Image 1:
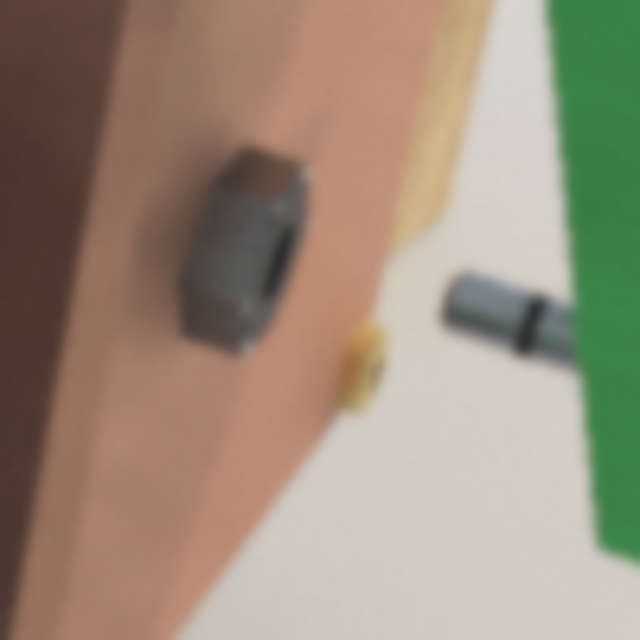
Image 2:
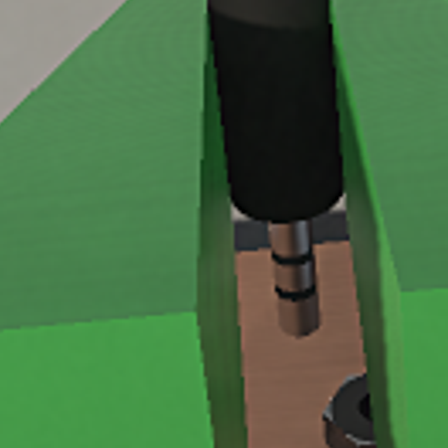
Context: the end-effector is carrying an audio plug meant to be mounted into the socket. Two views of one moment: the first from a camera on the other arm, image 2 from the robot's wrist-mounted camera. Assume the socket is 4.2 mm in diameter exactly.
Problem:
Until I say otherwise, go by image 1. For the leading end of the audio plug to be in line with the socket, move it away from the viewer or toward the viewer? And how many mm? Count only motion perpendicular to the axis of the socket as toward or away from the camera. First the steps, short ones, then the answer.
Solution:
Image 1: tip at [446, 298], socket at [277, 262]
Image 2: tip at [300, 327], socket at [382, 406]
Let g be the gap along the axis, d the offset away from image 1's camera, and s the offset downward in image 1
s ≈ -0.9 mm
In image 1 it looks 8.6 mm out along the axis: 0.98 g + 0.21 d = 8.6
In image 2 it looks -6.4 mm across the axis (right is positive): -0.91 d + 0.42 s = -6.4
Solving: g = 7.4 mm, d = 6.6 mm
Answer: 6.6 mm toward
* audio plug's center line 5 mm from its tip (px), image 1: [540, 329]
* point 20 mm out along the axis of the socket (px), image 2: [369, 213]
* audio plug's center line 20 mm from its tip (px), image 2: [280, 126]
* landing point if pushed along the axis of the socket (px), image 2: [306, 395]
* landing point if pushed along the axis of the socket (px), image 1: [309, 253]
